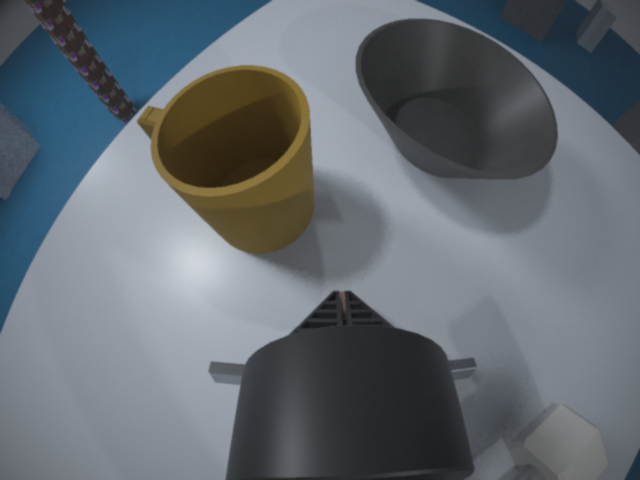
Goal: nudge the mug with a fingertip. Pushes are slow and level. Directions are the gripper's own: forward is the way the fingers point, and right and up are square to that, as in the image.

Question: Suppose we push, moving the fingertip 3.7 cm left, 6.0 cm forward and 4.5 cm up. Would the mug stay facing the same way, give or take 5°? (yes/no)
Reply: no
